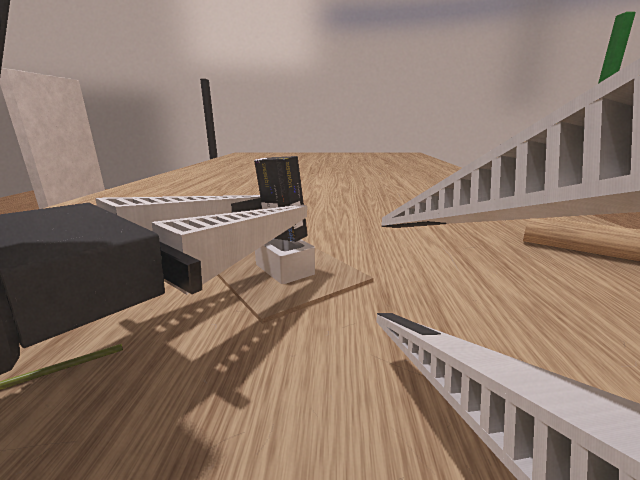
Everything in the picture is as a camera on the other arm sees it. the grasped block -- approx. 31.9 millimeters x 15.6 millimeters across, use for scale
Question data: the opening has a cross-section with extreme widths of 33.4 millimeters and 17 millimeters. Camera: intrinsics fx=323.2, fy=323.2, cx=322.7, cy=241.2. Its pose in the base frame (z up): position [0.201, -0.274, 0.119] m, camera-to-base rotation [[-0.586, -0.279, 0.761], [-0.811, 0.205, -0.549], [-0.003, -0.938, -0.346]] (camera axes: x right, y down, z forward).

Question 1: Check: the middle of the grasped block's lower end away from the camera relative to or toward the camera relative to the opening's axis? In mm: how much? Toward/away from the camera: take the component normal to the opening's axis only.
Unclear from this view: somewhere between 9 mm toward and 1 mm away. I'd look again from closer, or from another side.
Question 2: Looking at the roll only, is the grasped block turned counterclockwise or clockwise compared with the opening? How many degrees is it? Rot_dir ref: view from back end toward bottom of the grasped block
Counterclockwise, 19 degrees
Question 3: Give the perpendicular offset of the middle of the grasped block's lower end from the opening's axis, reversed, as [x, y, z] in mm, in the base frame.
[4.4, 1.5, 0.0]
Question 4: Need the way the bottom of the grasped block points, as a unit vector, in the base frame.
[-0.07, -0.08, -0.99]
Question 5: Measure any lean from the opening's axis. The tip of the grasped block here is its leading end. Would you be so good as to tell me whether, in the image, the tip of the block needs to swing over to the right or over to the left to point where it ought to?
It needs to swing 6° over to the left.
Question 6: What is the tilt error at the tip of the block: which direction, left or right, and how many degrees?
Right, 6°
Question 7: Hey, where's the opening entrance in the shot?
[283, 242]
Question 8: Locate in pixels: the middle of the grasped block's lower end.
[287, 236]
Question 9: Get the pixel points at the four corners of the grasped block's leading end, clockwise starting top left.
[266, 237], [279, 231], [308, 235], [296, 242]
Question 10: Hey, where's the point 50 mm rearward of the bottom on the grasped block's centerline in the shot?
[277, 174]
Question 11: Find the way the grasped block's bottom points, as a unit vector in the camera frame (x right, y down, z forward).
[0.10, 0.94, 0.33]
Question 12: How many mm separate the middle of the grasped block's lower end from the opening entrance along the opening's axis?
6 mm
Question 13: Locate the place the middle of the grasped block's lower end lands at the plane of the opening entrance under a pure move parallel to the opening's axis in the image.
[287, 243]
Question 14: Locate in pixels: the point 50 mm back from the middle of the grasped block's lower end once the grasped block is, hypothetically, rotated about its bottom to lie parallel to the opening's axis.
[284, 173]
